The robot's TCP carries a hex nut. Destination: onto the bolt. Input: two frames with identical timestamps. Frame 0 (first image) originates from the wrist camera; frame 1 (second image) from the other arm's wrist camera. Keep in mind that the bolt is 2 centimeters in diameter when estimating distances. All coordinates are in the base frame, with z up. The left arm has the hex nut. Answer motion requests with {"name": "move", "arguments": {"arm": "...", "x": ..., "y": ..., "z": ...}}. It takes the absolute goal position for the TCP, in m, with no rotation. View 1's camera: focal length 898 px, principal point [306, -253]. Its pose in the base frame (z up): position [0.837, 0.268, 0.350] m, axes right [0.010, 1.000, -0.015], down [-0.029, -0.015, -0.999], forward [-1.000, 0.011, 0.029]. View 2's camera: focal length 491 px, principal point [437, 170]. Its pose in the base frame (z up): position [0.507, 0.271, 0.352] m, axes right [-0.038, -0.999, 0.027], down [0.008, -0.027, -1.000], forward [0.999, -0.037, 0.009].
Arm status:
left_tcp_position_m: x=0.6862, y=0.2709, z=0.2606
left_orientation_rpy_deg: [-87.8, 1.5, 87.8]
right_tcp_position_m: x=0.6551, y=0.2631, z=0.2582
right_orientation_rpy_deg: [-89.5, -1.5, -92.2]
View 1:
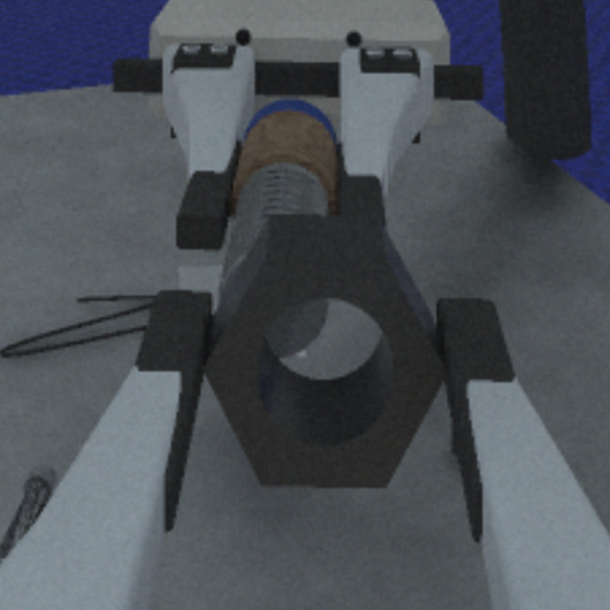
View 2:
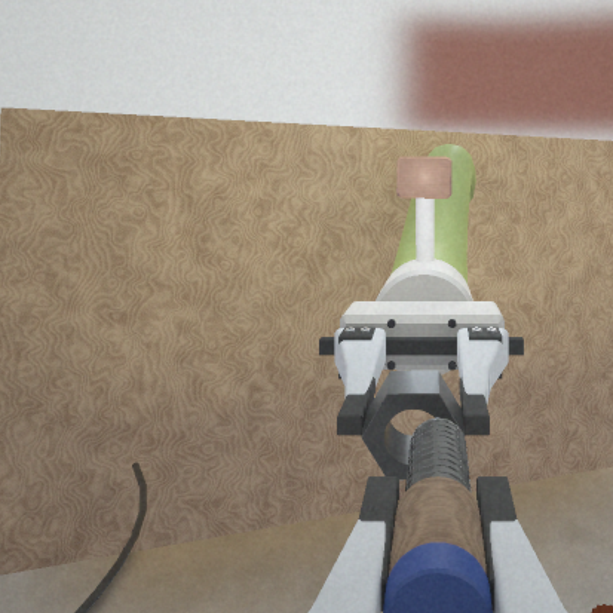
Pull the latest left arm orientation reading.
[-87.8, 1.5, 87.8]
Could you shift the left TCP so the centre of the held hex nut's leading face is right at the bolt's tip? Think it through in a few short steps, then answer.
Now at x=0.6862, y=0.2709, z=0.2606
Move by x=-0.0038, y=-0.0086, z=-0.0005
x: 0.6862 - 0.0038 = 0.6824
y: 0.2709 - 0.0086 = 0.2623
z: 0.2606 - 0.0005 = 0.2601
Answer: {"name": "move", "arguments": {"arm": "left", "x": 0.6824, "y": 0.2623, "z": 0.2601}}
